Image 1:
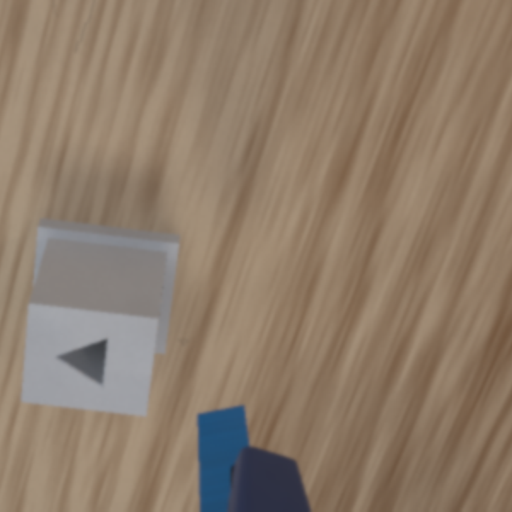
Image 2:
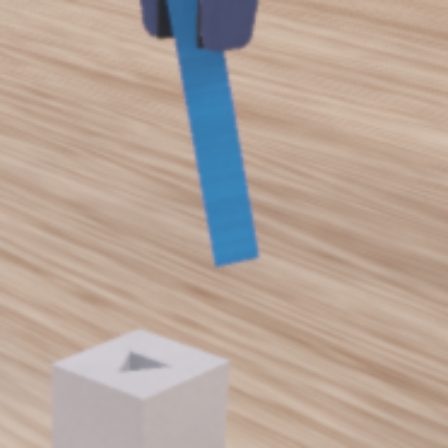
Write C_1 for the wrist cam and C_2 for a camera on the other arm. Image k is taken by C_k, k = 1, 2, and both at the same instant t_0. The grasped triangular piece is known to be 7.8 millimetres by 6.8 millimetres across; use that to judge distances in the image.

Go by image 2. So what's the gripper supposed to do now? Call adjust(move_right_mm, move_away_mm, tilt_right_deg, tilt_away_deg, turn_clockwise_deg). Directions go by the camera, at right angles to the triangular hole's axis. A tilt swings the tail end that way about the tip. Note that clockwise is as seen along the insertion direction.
adjust(-15.1, -18.0, 13, -12, -12)
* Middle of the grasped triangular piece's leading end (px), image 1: [223, 421]
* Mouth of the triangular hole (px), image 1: [88, 361]
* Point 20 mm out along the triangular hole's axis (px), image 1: [73, 435]
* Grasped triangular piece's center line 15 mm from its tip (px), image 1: [226, 456]
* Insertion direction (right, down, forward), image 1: [0.01, -0.40, 0.91]
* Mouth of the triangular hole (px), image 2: [141, 362]
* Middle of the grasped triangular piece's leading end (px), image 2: [235, 261]
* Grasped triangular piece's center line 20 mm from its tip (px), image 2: [214, 143]
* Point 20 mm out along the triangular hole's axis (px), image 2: [144, 245]
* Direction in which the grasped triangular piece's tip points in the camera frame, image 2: [0.20, 0.94, 0.29]
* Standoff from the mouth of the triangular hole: 12 mm
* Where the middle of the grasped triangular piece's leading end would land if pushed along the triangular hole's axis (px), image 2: [231, 325]
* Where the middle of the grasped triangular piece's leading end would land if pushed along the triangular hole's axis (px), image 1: [225, 379]
